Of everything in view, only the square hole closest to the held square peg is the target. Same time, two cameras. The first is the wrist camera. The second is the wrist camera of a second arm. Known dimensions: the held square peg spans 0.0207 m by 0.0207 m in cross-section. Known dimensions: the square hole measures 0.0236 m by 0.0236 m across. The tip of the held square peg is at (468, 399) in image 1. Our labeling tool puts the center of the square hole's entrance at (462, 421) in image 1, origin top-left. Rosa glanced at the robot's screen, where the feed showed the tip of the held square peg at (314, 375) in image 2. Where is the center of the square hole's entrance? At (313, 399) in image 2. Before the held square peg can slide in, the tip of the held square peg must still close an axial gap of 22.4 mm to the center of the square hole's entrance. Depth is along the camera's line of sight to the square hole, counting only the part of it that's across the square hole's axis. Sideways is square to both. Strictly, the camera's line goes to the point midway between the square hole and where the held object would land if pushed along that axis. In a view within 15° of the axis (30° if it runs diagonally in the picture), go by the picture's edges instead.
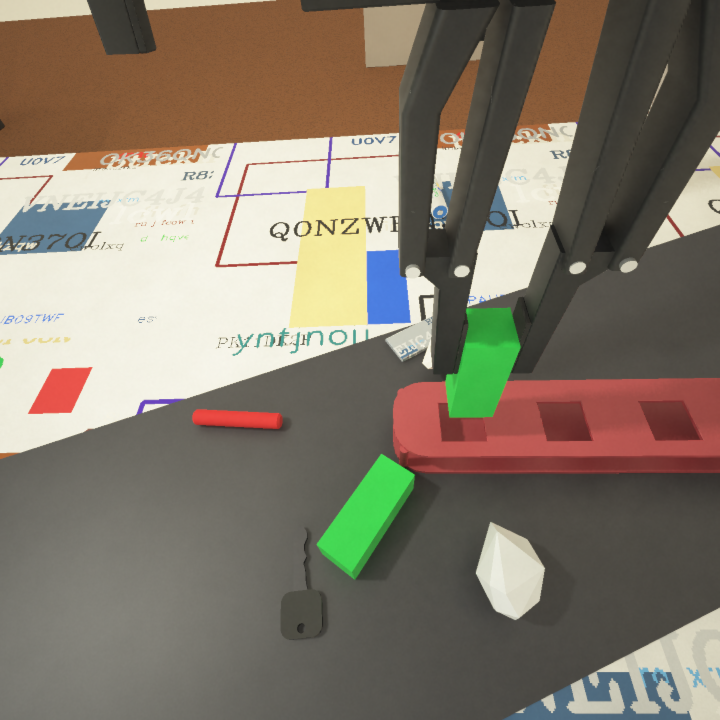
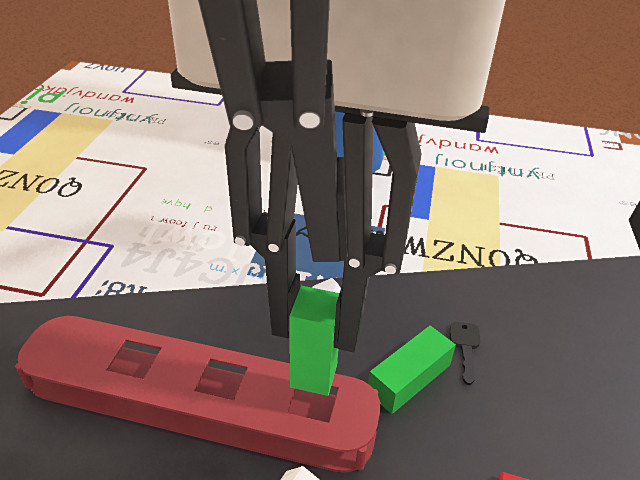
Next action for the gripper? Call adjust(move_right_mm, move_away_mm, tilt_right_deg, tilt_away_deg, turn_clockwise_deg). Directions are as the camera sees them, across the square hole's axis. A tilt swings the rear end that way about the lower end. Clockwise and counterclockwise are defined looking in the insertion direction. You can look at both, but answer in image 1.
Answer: adjust(0.2, -0.4, 0, 0, 0)
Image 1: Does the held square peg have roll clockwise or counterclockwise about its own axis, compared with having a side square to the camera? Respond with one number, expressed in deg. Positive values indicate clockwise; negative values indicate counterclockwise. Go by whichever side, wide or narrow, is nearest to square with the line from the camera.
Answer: -21
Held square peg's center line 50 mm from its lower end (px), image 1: (486, 335)
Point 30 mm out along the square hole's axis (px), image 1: (470, 392)
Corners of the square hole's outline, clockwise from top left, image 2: (298, 377), (338, 386), (329, 422), (287, 412)
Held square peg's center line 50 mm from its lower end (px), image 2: (316, 312)
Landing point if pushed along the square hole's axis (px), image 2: (313, 400)
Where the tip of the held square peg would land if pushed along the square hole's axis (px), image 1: (461, 420)
